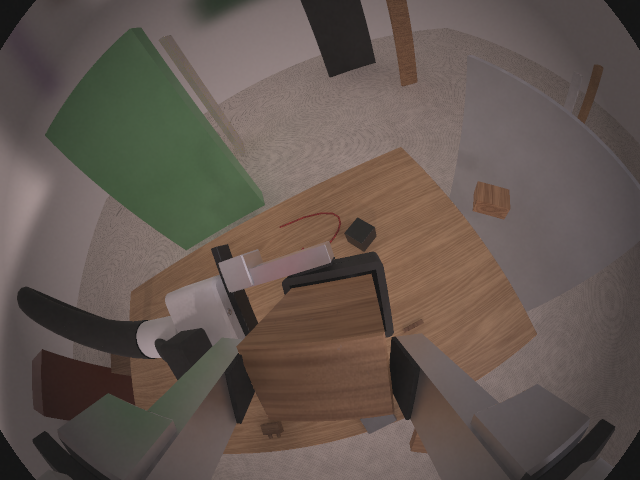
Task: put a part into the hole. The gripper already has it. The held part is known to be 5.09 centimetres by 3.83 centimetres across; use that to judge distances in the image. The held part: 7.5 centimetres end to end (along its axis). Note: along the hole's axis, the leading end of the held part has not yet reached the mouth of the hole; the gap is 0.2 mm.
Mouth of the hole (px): [338, 309]
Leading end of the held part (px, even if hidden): [336, 309]
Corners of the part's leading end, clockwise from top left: [293, 288], [370, 274], [379, 328], [306, 338]
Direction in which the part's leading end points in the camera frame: [0.16, -0.10, 0.98]
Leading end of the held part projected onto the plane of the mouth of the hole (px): [336, 309]

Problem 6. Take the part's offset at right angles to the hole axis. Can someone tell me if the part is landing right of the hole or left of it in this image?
It's landing left of it.

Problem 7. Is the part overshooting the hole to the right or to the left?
left

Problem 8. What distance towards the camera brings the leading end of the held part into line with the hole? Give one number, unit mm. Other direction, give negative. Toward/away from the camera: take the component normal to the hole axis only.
-0.1

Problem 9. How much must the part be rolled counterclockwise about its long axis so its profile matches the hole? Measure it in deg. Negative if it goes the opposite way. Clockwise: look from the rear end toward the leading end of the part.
0.0

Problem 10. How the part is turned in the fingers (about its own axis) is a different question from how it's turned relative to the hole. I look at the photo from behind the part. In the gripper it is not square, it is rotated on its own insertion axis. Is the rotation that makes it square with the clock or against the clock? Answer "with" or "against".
with

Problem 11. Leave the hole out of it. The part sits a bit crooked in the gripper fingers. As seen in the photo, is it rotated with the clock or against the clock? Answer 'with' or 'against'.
against
